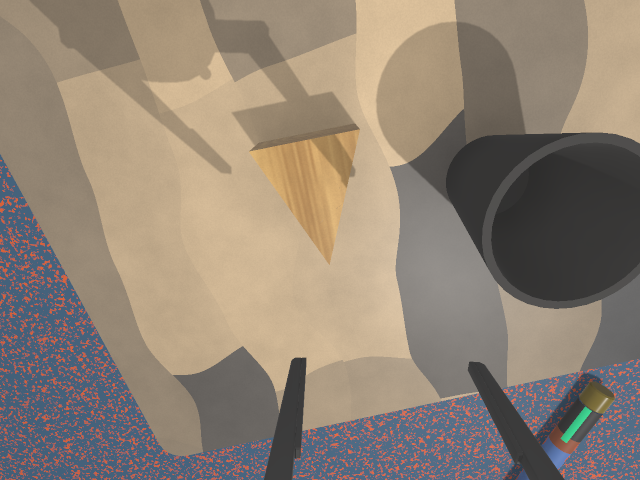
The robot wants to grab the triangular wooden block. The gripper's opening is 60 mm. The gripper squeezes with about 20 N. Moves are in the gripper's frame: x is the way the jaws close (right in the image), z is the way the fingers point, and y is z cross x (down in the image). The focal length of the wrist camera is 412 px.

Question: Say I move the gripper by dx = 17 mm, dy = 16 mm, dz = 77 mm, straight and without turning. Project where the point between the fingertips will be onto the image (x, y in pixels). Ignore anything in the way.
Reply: (395, 300)

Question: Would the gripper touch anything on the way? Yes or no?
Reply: No
